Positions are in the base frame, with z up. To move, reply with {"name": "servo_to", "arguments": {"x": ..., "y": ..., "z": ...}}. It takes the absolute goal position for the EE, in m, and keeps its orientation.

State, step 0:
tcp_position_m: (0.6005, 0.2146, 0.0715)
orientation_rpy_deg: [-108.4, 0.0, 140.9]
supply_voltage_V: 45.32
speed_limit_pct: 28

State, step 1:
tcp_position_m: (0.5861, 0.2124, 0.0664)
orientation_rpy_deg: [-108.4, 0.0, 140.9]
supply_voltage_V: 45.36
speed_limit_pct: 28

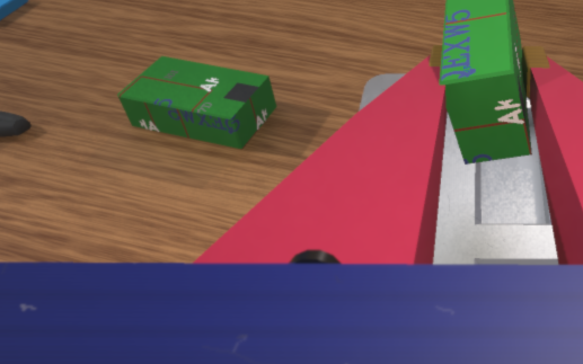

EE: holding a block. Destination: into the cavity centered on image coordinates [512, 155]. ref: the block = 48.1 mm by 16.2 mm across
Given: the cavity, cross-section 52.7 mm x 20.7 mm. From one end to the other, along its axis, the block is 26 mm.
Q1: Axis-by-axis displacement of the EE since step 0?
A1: (-0.0144, -0.0022, -0.0051)

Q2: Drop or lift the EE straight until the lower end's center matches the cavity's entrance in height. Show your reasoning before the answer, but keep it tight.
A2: Now at (0.5861, 0.2124, 0.0664)
Move by (0.0000, 0.0000, -0.0410)
x: 0.5861 + 0.0000 = 0.5861
y: 0.2124 + 0.0000 = 0.2124
z: 0.0664 - 0.0410 = 0.0254
So: {"name": "servo_to", "arguments": {"x": 0.5861, "y": 0.2124, "z": 0.0254}}

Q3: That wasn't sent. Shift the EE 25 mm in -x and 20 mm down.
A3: {"name": "servo_to", "arguments": {"x": 0.5611, "y": 0.2124, "z": 0.0464}}
